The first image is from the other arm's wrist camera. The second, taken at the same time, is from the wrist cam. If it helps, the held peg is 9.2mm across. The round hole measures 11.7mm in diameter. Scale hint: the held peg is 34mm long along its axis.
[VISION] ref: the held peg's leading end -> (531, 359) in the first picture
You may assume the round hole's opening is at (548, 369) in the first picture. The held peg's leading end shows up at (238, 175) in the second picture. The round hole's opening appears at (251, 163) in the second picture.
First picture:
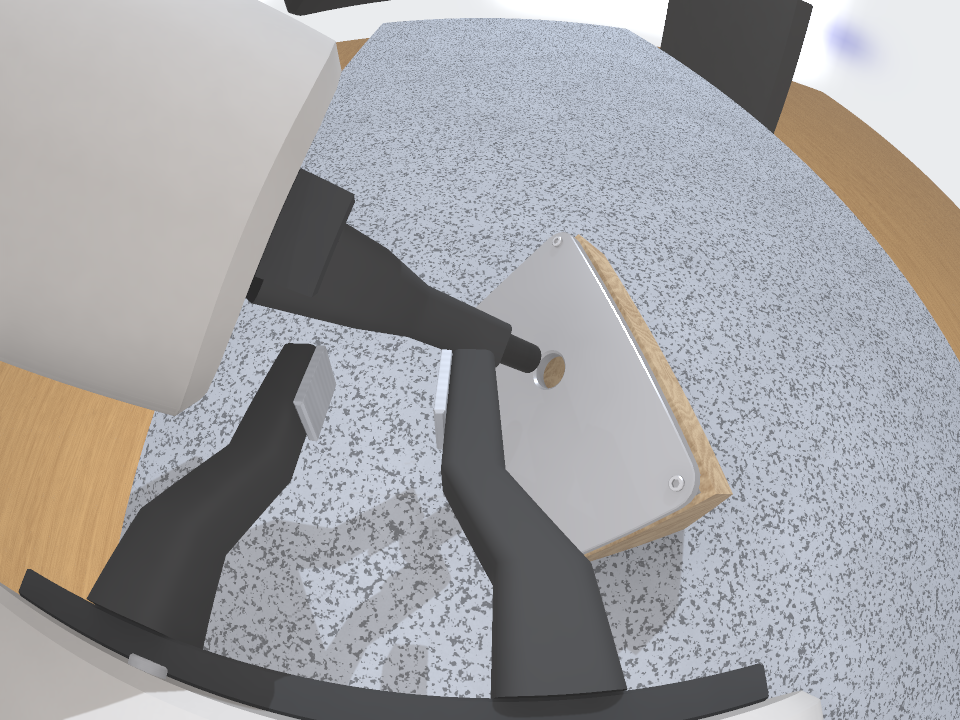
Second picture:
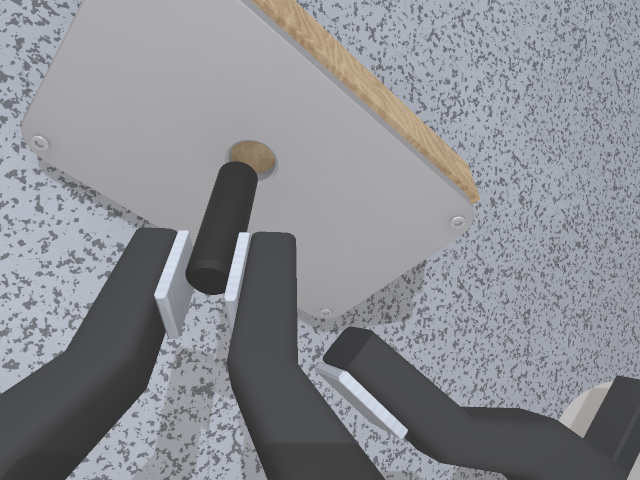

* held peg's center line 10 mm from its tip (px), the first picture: (510, 350)
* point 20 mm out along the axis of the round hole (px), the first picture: (505, 352)
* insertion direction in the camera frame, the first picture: [0.73, 0.27, 0.63]
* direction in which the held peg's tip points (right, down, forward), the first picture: [0.73, 0.27, 0.63]
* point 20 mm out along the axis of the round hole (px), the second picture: (238, 215)
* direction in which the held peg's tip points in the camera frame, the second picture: [0.03, -0.67, 0.74]
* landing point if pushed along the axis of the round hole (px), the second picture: (243, 159)
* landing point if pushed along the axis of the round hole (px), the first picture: (545, 365)
